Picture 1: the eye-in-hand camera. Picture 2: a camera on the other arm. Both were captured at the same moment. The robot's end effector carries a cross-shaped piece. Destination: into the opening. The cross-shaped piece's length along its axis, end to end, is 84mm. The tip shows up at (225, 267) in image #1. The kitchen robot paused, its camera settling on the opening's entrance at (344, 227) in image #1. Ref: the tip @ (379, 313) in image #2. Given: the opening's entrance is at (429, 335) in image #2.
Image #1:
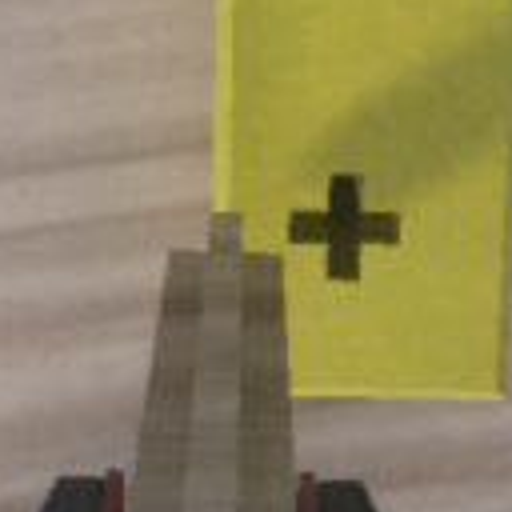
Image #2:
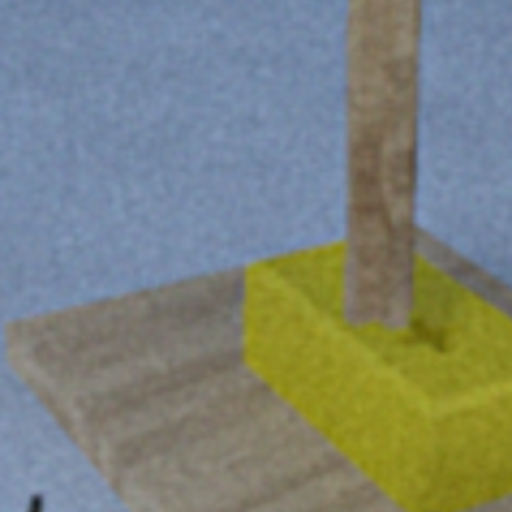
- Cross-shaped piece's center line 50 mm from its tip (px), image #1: (216, 447)
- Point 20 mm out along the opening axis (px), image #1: (357, 293)
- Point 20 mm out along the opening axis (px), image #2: (438, 237)
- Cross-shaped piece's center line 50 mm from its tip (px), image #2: (384, 37)
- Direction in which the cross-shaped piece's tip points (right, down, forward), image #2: [0.02, 0.92, 0.39]
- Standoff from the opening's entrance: 9 mm
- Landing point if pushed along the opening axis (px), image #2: (375, 356)
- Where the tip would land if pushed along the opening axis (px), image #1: (225, 240)

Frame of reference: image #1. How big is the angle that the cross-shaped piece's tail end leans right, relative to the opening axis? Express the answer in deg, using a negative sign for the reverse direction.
0

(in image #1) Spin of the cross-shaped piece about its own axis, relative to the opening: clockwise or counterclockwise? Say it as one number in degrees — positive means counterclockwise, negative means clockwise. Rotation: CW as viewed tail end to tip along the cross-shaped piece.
0

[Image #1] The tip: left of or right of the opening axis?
Left

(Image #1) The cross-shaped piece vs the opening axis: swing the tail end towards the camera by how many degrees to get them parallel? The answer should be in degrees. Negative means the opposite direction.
-4

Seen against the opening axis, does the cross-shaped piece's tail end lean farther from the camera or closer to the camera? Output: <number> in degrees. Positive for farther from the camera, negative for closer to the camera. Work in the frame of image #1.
-4

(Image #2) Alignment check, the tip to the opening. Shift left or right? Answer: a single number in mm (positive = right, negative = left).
+9

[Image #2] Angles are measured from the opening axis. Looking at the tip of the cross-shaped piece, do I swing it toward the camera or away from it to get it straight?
Away

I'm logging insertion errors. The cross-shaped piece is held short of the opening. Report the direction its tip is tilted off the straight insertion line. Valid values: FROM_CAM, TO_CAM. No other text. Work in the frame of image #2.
TO_CAM
